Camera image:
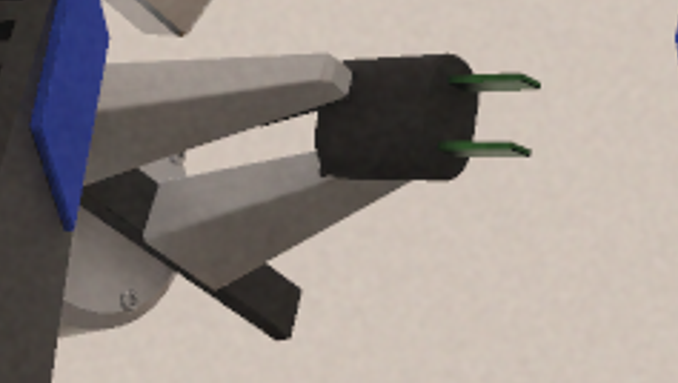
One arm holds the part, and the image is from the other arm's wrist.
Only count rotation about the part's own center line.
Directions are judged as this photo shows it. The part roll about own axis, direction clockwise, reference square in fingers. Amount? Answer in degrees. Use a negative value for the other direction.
-18

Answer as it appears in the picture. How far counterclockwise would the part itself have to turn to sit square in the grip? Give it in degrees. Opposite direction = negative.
-18
